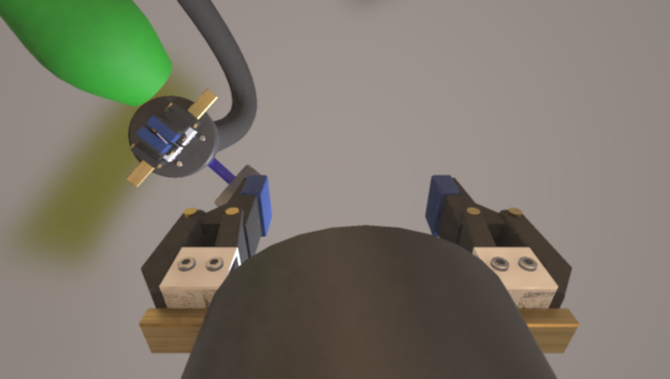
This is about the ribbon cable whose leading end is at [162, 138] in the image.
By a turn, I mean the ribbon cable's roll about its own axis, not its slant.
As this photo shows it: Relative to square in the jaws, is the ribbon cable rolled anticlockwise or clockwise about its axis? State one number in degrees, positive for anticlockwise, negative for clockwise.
-10
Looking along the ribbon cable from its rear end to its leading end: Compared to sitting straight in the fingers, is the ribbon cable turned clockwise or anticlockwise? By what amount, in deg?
anticlockwise, 10 deg
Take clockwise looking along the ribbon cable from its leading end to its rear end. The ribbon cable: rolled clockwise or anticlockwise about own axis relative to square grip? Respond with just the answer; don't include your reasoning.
clockwise
